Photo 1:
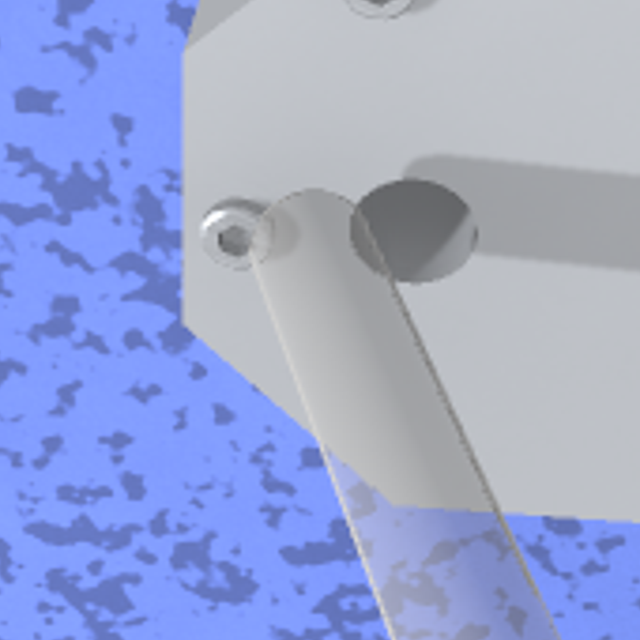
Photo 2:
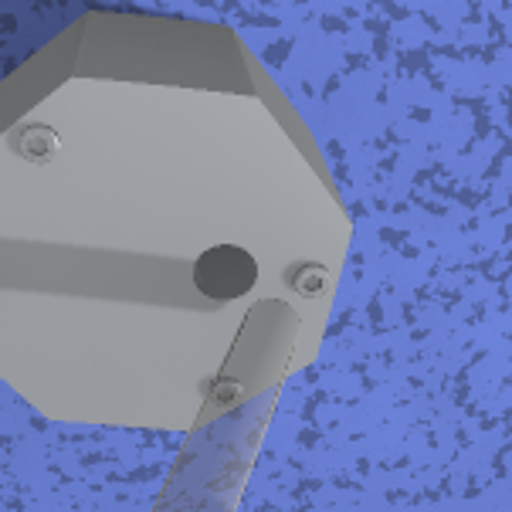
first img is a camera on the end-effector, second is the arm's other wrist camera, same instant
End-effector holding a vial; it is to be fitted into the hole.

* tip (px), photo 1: [306, 236]
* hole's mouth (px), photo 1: [413, 232]
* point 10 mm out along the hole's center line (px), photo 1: [405, 303]
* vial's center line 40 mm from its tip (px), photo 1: [444, 566]
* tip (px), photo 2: [275, 321]
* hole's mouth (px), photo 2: [225, 272]
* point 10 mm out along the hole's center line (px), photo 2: [230, 303]
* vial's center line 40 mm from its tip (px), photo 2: [209, 475]
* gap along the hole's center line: 7.3 mm
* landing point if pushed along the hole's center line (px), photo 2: [269, 298]
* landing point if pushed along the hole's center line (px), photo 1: [315, 185]
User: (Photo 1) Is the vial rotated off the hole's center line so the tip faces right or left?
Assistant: left
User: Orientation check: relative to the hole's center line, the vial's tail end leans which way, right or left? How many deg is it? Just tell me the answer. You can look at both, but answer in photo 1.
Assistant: right, 19°
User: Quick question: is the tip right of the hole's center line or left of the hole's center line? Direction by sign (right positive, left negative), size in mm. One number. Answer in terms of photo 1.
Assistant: -8.8
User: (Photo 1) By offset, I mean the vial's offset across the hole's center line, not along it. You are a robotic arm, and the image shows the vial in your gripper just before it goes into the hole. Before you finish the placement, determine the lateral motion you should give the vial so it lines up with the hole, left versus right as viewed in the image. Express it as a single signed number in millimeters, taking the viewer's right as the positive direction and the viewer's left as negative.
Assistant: +8.8 mm
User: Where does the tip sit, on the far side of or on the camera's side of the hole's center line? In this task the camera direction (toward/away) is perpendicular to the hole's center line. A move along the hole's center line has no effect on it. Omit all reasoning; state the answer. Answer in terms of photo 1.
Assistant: camera's side
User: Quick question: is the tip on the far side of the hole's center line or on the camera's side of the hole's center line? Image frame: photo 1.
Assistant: camera's side
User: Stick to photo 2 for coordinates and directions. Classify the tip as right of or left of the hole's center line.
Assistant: right
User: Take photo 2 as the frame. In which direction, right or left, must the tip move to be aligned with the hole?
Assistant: left
